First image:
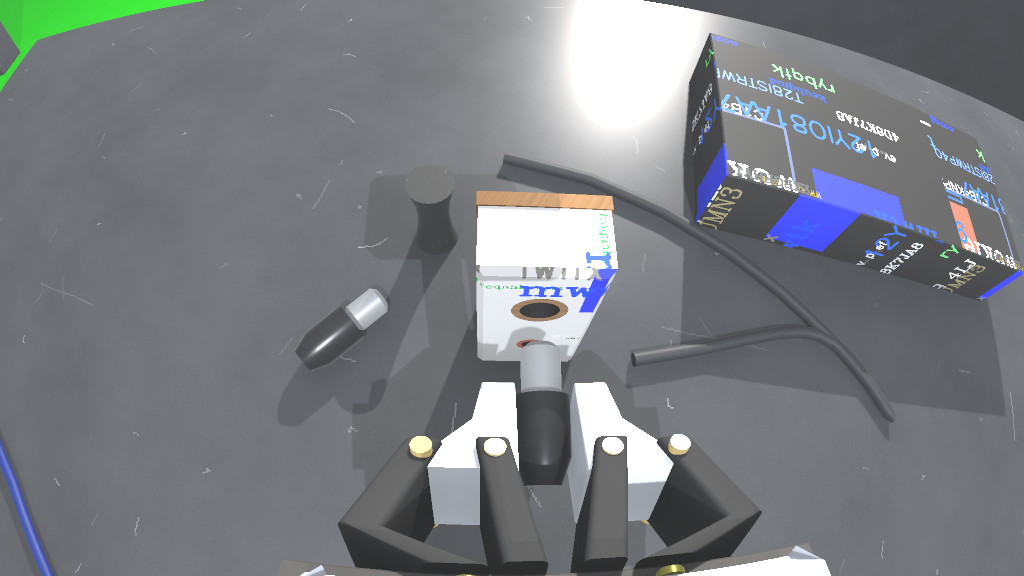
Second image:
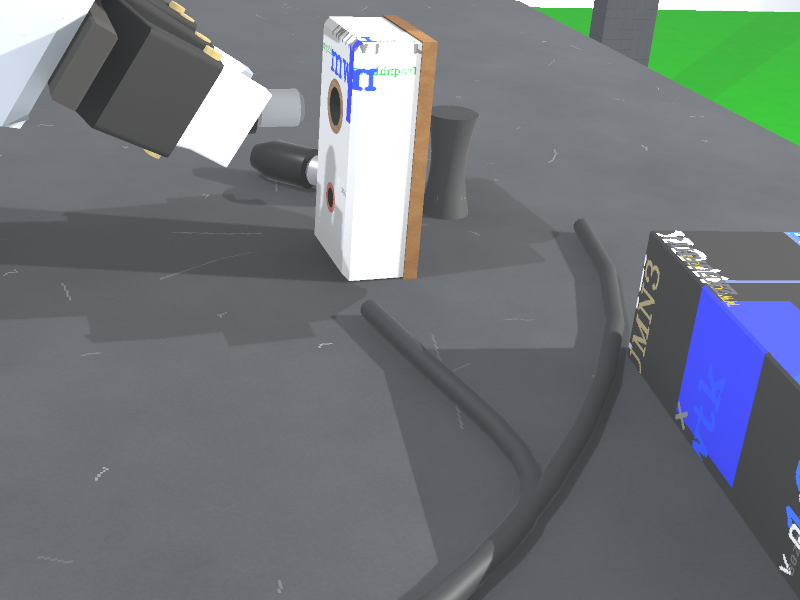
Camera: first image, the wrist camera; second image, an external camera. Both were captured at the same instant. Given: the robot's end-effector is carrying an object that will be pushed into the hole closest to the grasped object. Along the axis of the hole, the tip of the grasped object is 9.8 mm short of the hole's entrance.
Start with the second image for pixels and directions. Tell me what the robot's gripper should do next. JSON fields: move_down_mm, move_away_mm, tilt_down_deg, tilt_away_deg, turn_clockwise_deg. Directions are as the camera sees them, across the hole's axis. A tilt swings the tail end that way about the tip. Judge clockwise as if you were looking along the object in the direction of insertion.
{"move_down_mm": -0.1, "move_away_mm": -0.1, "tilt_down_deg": 0, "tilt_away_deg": 0, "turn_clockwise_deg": 0}

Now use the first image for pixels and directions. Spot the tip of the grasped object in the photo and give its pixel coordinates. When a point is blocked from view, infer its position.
[540, 345]

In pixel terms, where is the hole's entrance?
[539, 310]

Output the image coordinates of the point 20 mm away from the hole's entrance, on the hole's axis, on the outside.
[541, 382]

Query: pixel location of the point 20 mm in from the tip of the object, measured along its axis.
[541, 420]

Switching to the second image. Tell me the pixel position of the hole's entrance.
[335, 106]

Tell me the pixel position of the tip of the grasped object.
[301, 107]

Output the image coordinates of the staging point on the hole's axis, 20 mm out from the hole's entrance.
[265, 107]

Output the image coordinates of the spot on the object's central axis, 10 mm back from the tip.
[266, 108]

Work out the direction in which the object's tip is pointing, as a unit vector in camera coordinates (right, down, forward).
[0.94, -0.08, 0.33]

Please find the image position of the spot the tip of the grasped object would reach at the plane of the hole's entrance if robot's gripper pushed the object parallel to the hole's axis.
[335, 106]

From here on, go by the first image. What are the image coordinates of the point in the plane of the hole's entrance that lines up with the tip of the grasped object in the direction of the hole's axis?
[539, 310]
